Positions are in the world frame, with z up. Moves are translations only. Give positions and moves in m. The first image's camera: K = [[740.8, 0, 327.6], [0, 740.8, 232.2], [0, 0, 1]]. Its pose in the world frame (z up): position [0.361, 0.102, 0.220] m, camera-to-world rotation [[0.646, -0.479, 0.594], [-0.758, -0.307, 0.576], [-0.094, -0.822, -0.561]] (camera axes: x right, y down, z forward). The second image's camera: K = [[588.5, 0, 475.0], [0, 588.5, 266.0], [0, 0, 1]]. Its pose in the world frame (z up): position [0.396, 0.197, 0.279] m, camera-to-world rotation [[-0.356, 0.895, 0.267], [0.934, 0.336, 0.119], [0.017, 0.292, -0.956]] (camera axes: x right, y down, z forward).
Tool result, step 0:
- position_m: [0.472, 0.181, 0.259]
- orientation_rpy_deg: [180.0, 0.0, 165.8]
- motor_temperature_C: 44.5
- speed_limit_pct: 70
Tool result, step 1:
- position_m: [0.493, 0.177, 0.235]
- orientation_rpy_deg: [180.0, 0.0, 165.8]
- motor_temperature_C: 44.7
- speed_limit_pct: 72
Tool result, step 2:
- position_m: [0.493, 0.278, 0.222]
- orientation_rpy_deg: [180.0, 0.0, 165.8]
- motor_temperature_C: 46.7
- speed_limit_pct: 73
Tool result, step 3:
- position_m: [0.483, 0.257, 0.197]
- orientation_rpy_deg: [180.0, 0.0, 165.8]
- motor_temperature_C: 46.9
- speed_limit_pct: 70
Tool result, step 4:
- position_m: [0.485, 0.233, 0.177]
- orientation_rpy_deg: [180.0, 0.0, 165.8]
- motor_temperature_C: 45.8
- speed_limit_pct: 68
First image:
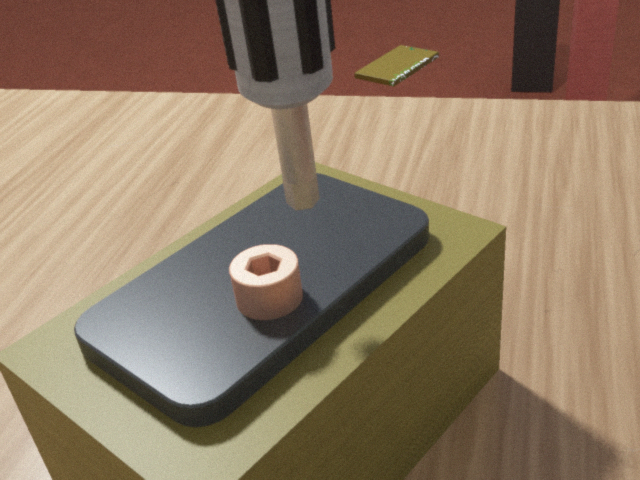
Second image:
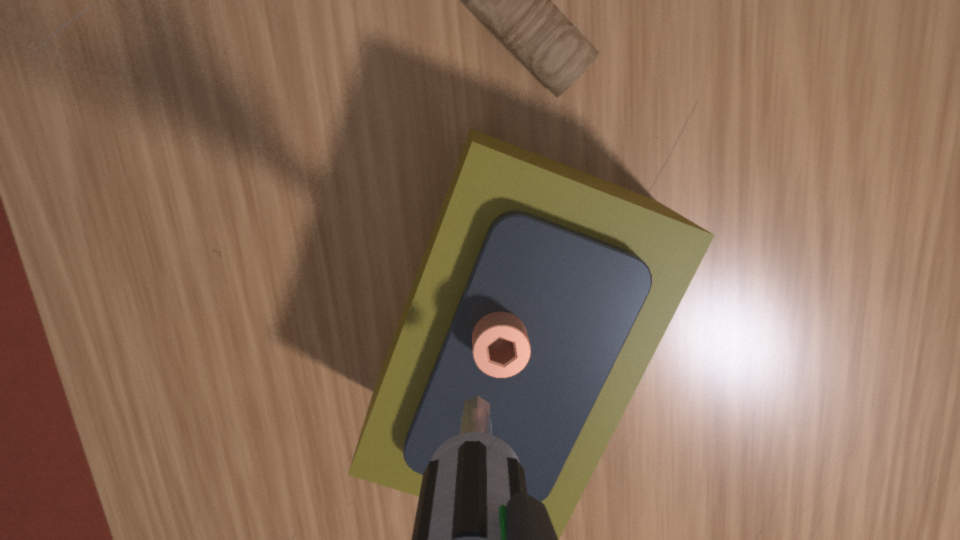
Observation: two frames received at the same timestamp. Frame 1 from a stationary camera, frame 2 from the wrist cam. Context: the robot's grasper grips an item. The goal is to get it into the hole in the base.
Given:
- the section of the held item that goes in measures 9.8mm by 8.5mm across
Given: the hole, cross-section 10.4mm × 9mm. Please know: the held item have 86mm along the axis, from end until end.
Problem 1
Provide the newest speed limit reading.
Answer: 68%
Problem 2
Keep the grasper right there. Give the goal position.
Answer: [0.485, 0.233, 0.177]
